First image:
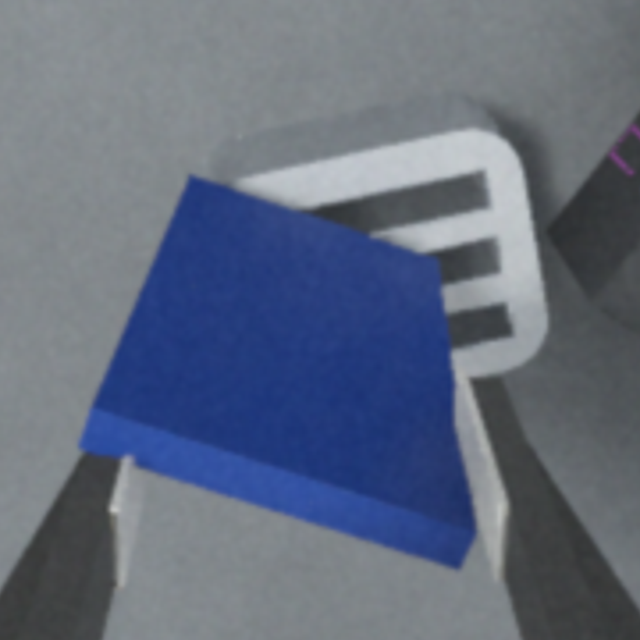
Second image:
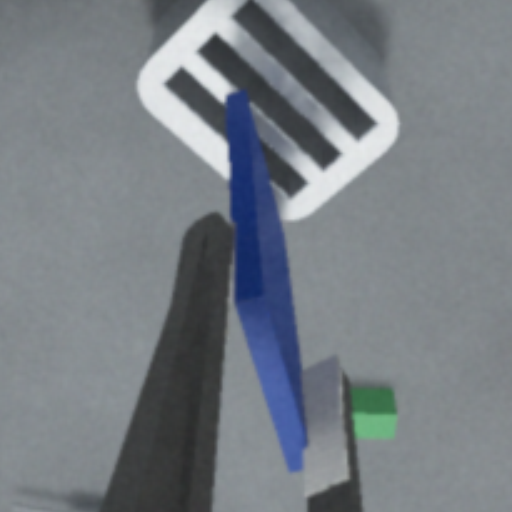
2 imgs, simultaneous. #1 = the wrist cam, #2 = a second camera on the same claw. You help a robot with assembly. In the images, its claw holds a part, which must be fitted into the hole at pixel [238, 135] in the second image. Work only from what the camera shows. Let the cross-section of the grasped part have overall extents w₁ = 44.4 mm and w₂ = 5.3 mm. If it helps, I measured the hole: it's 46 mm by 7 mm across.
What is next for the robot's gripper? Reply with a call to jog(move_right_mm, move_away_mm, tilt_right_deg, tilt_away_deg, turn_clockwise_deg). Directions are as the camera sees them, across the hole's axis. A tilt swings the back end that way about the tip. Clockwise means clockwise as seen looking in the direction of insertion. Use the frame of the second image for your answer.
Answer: jog(-5.3, -6.2, -4, -1, -32)

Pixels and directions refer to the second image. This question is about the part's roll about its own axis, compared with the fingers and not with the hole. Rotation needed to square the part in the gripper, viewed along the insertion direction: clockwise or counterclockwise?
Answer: Counterclockwise

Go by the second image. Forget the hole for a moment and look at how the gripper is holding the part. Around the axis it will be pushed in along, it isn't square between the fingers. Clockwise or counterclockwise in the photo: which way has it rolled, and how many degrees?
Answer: clockwise, 20 degrees
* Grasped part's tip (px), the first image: (309,230)
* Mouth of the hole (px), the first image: (356,218)
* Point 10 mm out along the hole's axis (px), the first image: (359,235)
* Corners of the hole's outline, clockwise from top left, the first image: (222,227), (483,171), (490,209), (232,265)
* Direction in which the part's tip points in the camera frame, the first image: [0.04, -0.37, 0.93]
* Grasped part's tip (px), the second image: (256,168)
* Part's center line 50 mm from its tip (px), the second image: (267,280)
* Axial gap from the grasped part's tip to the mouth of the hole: 5.3 mm
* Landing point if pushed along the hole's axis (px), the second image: (257,158)
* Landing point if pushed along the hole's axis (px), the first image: (309,221)

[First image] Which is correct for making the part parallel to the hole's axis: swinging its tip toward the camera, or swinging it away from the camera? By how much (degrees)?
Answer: Away, 2 degrees

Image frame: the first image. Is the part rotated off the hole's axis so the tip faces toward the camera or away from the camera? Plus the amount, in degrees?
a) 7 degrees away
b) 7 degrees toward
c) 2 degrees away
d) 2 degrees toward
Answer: d
